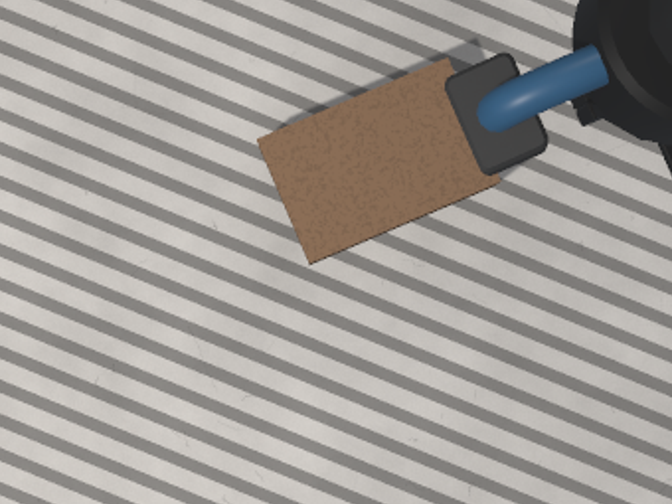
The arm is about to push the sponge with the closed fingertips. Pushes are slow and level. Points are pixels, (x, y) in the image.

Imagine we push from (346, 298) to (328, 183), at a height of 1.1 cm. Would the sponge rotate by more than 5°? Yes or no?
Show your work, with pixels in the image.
In the image, it goes mostly up.
The center of mass is at (377, 163).
The push's line passes left of the center of mass.
Pushing up, left of the center of mass, turns it clockwise.
Answer: Yes
